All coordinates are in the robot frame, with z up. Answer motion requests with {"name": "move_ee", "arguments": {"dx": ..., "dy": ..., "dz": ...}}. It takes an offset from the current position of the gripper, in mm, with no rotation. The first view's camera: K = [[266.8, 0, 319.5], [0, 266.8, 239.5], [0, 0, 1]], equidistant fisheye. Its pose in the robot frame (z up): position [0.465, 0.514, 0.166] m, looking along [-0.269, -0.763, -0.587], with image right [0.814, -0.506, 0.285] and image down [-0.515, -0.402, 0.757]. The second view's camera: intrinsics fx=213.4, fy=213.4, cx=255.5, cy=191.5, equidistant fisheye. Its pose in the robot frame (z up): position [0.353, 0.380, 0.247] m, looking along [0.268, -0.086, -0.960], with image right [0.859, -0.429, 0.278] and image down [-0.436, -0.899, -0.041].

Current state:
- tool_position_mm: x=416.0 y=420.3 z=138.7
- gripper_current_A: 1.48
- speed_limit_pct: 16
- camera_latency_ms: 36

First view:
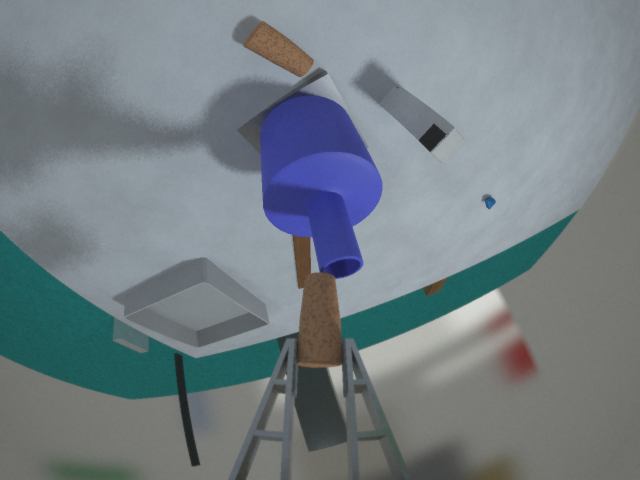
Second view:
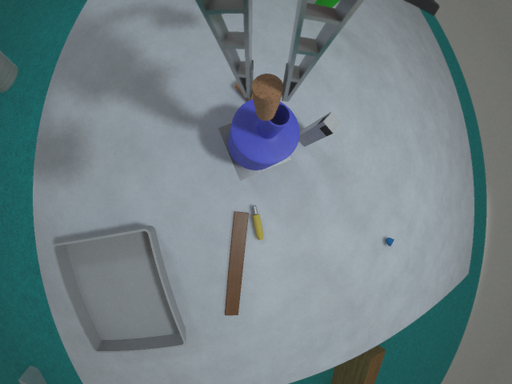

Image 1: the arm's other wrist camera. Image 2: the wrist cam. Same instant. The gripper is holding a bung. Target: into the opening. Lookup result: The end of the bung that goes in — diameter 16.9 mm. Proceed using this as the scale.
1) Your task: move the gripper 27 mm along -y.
{"name": "move_ee", "arguments": {"dx": 0.0, "dy": -27.0, "dz": 0.0}}
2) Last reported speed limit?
16%
